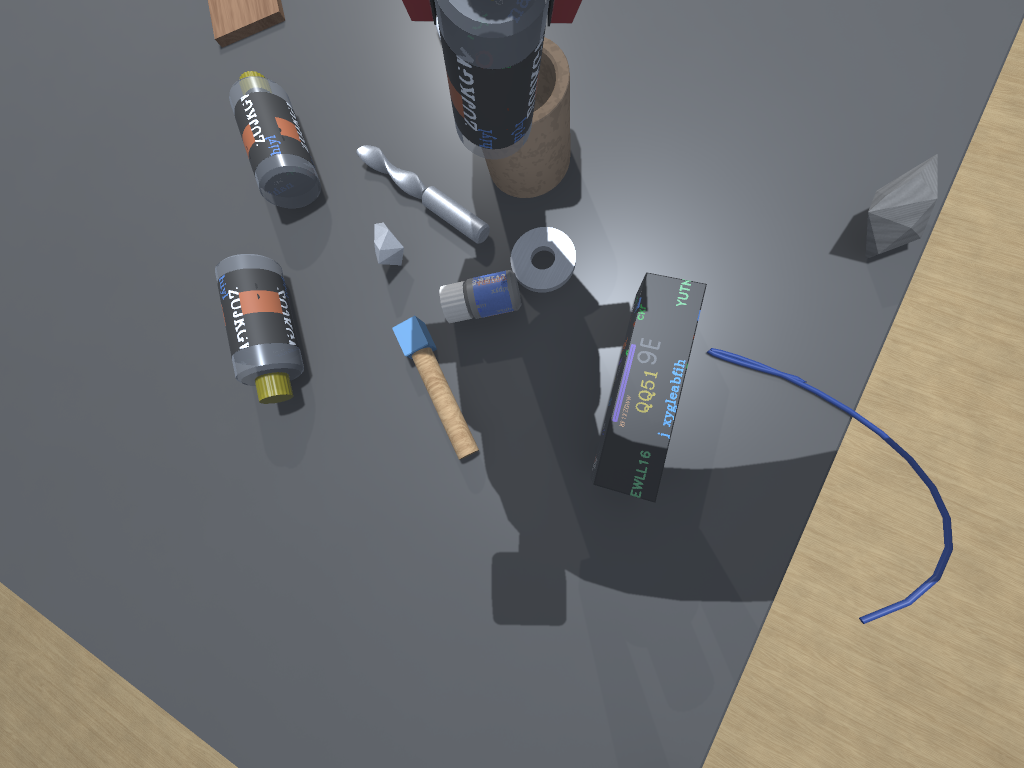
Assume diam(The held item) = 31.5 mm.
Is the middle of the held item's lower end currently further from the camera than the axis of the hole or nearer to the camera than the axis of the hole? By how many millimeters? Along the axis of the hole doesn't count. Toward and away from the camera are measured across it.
nearer, 20 mm
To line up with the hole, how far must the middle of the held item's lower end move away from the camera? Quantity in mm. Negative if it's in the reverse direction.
20
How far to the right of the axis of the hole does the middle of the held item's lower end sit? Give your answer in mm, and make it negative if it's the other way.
-13
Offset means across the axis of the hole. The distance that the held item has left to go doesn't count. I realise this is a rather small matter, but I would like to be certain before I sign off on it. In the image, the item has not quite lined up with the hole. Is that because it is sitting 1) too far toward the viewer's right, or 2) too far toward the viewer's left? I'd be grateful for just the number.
2
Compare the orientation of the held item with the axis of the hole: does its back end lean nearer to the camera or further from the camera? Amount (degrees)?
nearer, 11°
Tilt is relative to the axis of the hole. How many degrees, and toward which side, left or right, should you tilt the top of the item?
9 degrees, left
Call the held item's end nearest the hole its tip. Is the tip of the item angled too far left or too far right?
Too far left
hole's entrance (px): (516, 79)
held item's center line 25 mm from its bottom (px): (493, 79)
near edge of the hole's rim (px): (523, 114)
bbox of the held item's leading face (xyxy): [460, 90, 526, 156]
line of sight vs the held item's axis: 31°
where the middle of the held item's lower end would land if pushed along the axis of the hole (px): (495, 129)
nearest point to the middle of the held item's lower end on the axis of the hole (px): (515, 72)
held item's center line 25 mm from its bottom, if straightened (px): (480, 70)
